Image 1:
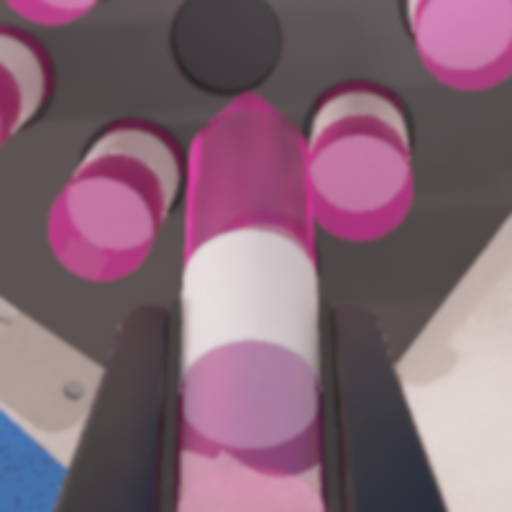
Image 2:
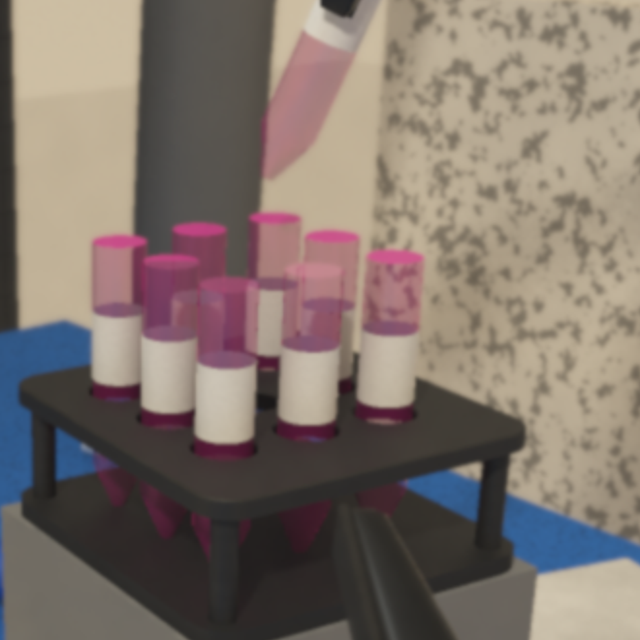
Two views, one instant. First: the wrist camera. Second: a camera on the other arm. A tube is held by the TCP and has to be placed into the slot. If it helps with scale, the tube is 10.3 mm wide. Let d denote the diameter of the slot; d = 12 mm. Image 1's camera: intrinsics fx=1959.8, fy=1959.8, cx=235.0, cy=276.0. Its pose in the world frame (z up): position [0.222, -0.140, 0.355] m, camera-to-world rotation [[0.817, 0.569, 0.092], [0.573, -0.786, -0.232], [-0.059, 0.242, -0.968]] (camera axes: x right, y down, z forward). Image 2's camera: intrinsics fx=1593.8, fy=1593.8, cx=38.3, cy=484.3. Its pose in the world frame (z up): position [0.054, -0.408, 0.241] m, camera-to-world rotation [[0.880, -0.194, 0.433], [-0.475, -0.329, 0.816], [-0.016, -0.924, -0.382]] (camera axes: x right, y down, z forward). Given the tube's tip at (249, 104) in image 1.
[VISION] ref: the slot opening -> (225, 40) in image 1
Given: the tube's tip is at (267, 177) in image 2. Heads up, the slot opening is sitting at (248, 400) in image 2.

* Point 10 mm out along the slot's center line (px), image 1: (219, 52)
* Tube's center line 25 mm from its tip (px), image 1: (250, 268)
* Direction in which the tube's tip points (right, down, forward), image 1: [0.00, -0.59, 0.81]
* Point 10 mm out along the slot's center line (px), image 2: (250, 351)
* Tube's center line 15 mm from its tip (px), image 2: (301, 103)
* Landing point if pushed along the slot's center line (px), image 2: (258, 393)
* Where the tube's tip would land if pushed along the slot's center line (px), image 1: (269, 44)

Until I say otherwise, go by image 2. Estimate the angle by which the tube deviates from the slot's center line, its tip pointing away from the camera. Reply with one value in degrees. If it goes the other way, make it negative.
5

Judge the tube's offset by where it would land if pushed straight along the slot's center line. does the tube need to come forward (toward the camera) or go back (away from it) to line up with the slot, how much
forward, 4 mm

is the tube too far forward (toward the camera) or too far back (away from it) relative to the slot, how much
too far back, 4 mm

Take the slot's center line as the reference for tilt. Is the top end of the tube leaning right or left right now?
Right

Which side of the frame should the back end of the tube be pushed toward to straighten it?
Left

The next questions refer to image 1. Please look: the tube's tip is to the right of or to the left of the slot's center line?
Right

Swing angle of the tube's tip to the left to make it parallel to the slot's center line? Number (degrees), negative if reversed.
-3
